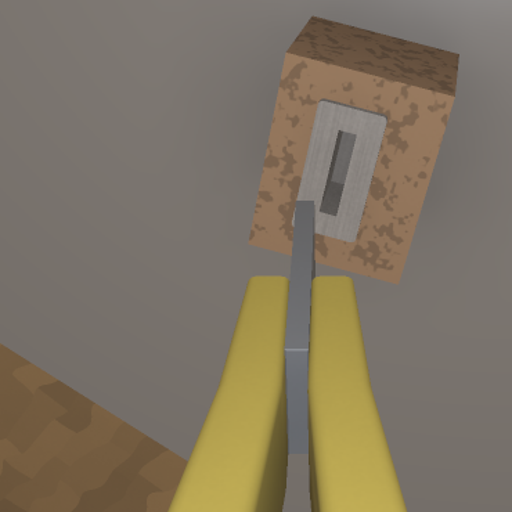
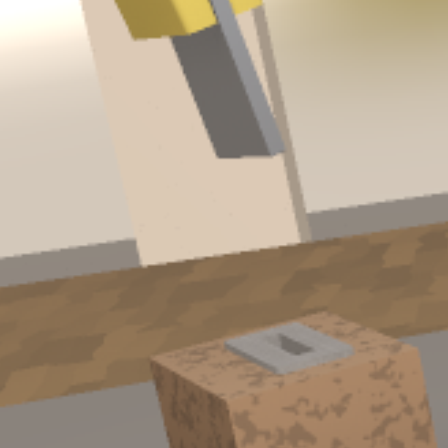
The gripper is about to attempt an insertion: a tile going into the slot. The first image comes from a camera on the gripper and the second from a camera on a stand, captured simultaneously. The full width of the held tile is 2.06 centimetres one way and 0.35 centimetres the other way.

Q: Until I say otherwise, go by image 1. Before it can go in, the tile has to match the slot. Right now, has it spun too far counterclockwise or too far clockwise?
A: counterclockwise
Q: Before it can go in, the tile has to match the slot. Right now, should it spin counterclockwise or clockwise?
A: clockwise
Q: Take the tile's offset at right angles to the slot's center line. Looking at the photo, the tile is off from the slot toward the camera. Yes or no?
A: Yes
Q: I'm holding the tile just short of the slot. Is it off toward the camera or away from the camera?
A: It's off toward the camera.
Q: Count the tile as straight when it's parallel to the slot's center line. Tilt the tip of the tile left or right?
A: Right
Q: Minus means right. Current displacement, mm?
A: 1 mm
